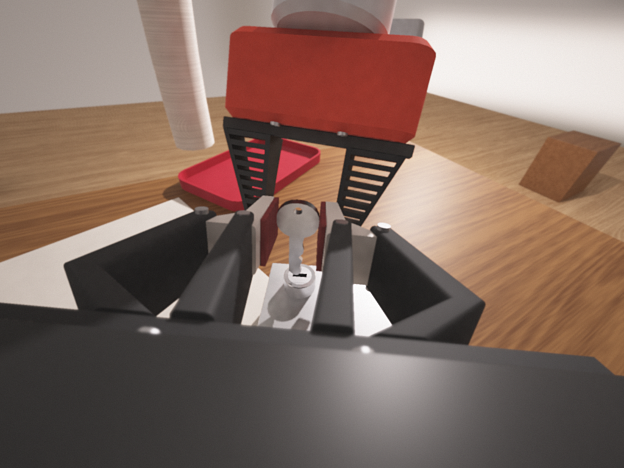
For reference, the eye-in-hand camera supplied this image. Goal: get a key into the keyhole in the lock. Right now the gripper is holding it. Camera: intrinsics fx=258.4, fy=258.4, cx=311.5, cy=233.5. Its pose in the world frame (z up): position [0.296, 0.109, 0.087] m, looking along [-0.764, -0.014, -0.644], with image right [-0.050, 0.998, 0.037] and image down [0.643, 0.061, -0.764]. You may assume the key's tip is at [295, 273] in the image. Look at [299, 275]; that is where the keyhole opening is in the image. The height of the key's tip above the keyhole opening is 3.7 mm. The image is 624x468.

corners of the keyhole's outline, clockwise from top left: [293, 272], [307, 273], [306, 277], [292, 276]
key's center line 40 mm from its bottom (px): [298, 217]
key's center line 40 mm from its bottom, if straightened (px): [295, 217]
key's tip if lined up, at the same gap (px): [299, 271]
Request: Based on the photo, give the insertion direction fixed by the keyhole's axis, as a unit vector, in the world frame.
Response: [0.00, 0.00, -1.00]
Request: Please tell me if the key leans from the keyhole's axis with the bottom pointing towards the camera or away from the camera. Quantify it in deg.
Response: 0°
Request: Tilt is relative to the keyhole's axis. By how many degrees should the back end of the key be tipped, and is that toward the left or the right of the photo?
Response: 2°, toward the left.
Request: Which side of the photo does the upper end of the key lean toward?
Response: The right.
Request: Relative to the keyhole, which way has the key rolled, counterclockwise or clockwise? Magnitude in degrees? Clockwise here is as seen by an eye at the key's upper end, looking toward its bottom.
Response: 0°
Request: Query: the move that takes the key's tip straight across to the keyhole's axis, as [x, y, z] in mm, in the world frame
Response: [-1.8, 2.3, 0.0]
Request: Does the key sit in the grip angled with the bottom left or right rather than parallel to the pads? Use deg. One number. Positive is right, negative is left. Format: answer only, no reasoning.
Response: 0
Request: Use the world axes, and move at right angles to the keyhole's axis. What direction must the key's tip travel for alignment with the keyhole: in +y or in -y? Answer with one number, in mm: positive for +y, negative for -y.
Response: 2.3
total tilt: 2°
